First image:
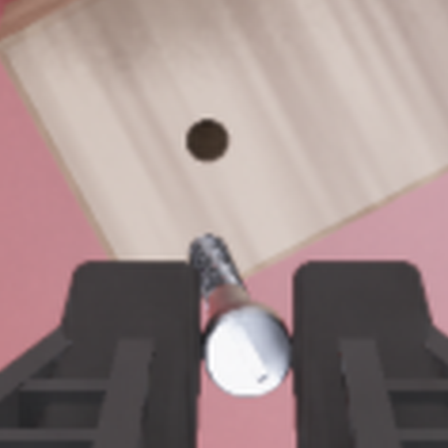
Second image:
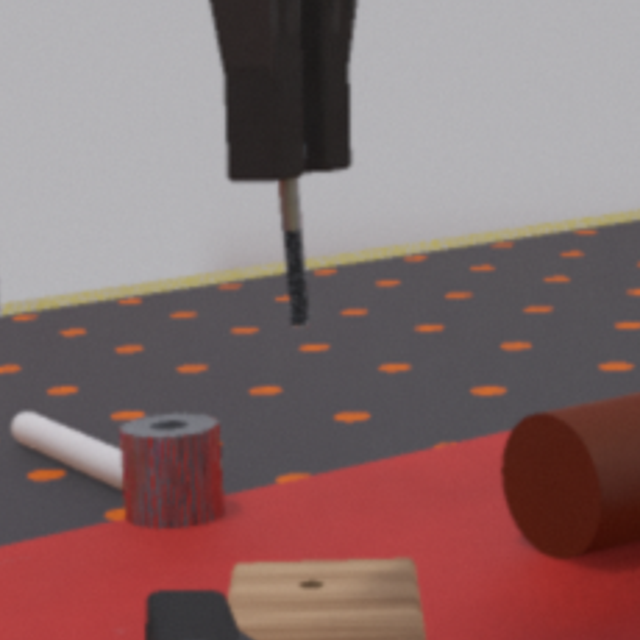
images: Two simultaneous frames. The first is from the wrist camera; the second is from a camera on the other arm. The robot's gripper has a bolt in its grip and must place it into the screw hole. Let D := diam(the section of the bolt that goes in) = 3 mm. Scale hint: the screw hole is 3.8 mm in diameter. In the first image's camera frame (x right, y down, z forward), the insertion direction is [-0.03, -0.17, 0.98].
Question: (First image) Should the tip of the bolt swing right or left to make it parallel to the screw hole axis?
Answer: right
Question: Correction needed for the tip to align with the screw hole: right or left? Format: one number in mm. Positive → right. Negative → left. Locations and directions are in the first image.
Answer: 0.7
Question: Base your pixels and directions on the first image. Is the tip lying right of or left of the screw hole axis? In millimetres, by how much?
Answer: left, 0.7 mm
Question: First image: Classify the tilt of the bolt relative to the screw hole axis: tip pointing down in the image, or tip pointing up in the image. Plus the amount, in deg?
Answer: 0°
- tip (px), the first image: (207, 254)
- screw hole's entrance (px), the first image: (207, 140)
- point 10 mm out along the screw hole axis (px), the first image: (210, 165)
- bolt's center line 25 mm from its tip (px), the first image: (247, 350)
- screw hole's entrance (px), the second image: (311, 584)
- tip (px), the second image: (300, 325)
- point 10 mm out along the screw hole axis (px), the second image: (308, 520)
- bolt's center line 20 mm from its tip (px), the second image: (288, 186)
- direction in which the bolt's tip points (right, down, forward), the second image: [0.13, 0.94, 0.31]
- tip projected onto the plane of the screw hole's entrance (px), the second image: (312, 583)
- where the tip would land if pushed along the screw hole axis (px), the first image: (199, 144)
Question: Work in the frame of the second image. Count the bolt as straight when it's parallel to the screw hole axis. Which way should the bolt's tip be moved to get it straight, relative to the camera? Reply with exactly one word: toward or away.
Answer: toward
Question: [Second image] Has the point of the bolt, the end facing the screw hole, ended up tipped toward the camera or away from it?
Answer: Away from it
